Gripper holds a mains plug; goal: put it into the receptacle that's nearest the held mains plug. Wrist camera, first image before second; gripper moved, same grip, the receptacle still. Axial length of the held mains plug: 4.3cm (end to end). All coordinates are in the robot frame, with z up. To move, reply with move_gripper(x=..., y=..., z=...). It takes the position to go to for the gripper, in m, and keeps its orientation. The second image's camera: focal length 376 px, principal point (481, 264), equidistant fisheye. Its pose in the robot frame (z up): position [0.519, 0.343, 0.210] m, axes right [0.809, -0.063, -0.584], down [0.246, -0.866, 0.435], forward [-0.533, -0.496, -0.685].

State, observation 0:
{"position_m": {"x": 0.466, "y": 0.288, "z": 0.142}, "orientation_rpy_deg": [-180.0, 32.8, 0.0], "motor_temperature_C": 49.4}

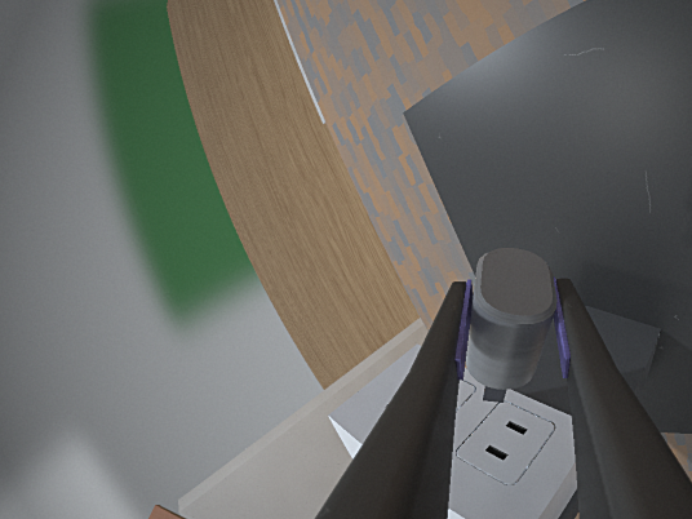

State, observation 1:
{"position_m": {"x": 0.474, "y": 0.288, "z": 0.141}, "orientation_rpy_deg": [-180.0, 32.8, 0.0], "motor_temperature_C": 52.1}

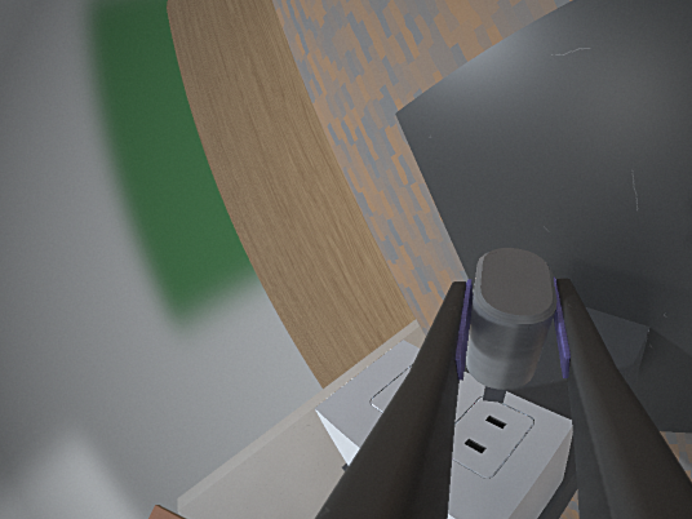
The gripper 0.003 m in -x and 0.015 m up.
move_gripper(x=0.471, y=0.288, z=0.156)

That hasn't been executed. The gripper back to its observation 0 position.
move_gripper(x=0.466, y=0.288, z=0.142)

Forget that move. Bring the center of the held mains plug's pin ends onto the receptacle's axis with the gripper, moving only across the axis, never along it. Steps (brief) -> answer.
Now at {"x": 0.474, "y": 0.288, "z": 0.141}
Move by {"x": -0.001, "y": 0.000, "z": 0.004}
x: 0.474 - 0.001 = 0.473
y: 0.288 + 0.000 = 0.288
z: 0.141 + 0.004 = 0.145
So: move_gripper(x=0.473, y=0.288, z=0.145)
